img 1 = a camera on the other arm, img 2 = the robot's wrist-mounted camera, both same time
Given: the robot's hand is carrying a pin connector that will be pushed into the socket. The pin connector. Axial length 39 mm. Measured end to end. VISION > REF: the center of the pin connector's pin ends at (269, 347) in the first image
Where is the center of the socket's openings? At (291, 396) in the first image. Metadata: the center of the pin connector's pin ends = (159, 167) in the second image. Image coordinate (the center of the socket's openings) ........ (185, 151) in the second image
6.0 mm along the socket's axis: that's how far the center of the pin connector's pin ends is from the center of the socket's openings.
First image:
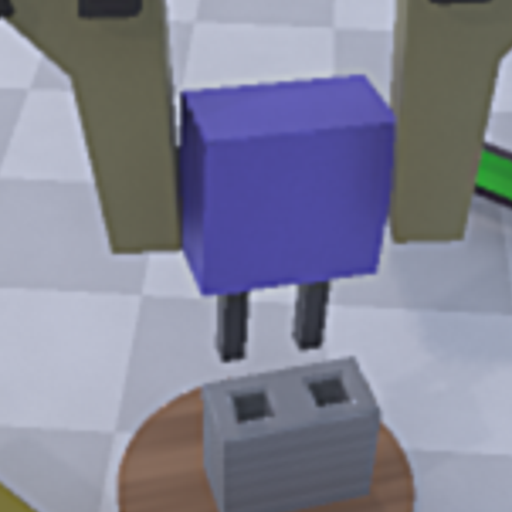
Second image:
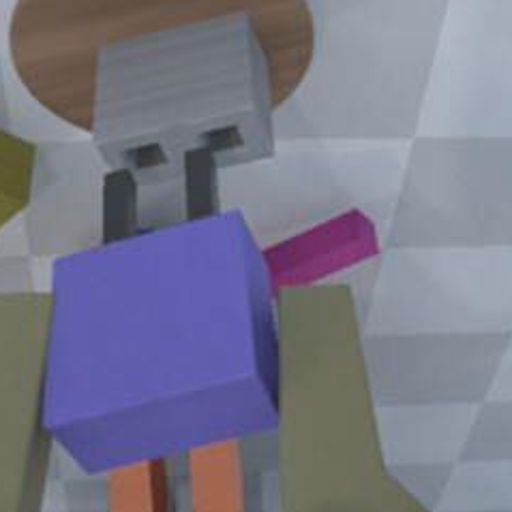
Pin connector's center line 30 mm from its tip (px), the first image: (284, 170)
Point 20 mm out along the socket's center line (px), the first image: (297, 294)
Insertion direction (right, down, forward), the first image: [-0.01, 0.66, 0.75]
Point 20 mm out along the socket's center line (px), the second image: (186, 267)
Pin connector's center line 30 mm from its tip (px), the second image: (165, 355)
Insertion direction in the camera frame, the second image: [-0.08, -0.69, 0.72]
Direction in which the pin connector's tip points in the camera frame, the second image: [-0.12, -0.64, 0.76]
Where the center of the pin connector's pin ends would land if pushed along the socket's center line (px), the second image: (160, 134)
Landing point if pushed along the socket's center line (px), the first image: (267, 376)

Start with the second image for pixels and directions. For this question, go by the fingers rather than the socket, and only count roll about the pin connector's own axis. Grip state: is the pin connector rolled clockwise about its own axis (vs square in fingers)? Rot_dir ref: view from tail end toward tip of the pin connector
No

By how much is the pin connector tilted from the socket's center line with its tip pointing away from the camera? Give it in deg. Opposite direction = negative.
3.4

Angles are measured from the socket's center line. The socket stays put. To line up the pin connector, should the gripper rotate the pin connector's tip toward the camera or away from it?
Rotate the tip 3.4° toward the camera.

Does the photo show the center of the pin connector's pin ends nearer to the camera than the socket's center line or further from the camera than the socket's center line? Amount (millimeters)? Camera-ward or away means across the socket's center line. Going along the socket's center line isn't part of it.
Nearer, 4.0 mm

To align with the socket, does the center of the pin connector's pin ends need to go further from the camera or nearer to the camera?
Further
